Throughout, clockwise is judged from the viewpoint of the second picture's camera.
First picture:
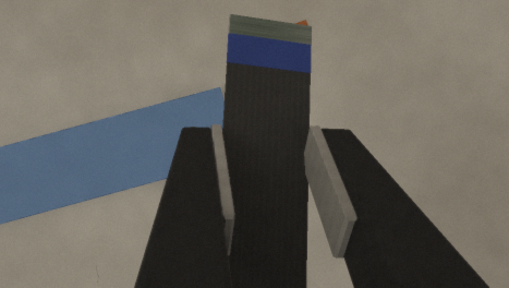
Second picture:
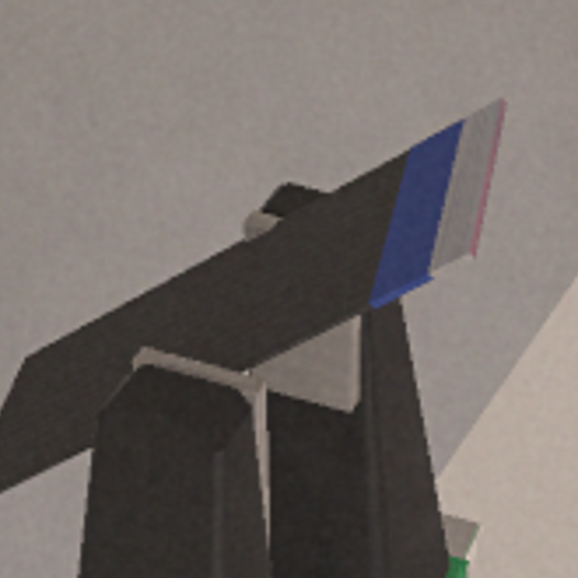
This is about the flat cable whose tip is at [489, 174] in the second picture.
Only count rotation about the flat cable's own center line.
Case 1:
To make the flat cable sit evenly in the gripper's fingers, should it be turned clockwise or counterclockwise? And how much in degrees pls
Clockwise, 12°
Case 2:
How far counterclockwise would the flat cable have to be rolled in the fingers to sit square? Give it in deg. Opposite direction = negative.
-12
